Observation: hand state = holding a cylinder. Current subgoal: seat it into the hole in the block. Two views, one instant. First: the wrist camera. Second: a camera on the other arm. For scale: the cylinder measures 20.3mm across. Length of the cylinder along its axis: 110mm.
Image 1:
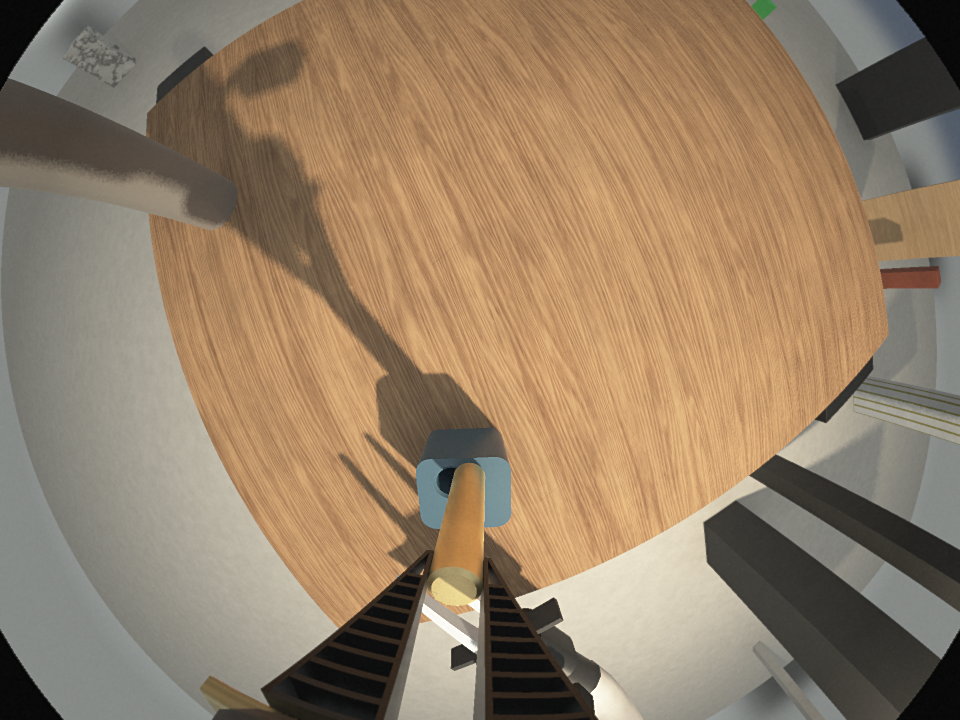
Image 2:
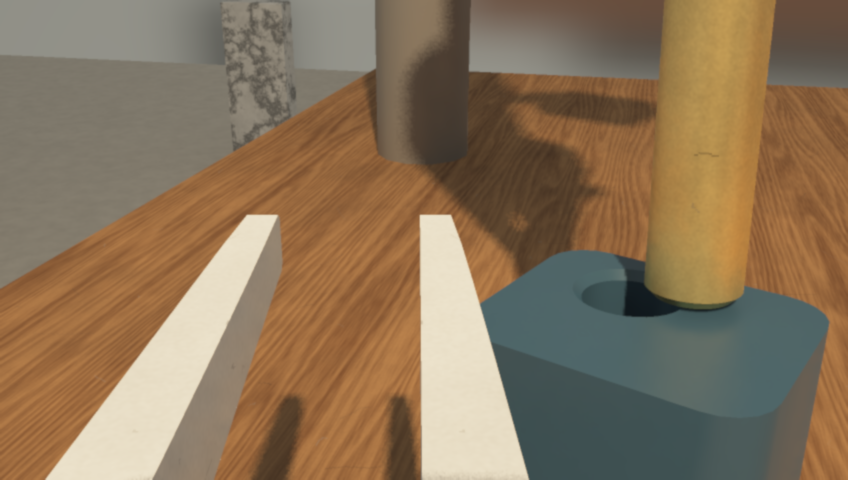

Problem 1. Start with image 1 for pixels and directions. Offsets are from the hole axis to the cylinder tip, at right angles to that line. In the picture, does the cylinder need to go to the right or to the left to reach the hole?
It needs to go to the left.
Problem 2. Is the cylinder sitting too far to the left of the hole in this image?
No
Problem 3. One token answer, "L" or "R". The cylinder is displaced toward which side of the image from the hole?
R
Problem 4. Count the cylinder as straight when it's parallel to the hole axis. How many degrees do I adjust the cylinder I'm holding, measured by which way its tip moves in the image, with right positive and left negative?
-3°
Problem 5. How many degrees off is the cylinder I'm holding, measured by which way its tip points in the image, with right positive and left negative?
3°
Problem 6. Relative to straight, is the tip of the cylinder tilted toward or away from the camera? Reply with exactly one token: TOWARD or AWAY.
AWAY
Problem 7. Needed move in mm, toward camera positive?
-6.4 mm
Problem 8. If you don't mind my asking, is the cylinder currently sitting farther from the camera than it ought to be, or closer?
closer
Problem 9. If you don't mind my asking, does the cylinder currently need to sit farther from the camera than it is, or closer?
farther
